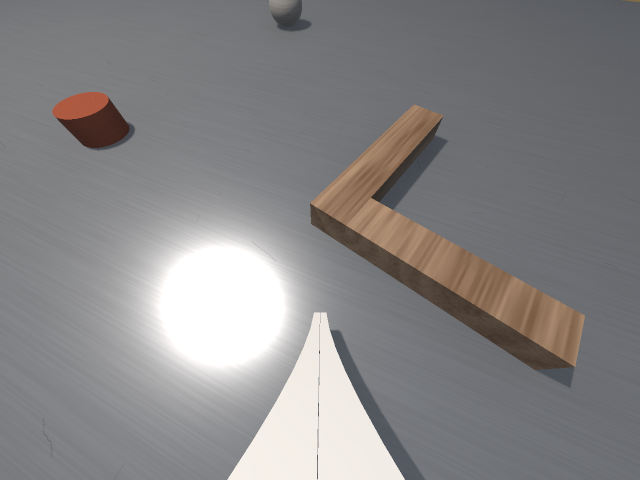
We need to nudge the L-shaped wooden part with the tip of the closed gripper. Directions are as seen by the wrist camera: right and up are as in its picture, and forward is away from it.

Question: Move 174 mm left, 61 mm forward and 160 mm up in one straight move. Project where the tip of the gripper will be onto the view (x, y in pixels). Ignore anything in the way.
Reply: (78, 70)

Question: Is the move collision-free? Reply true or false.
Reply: true

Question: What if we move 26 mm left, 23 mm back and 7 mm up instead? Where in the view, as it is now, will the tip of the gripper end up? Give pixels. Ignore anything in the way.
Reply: (249, 323)

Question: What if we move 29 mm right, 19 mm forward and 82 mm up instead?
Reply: (372, 159)
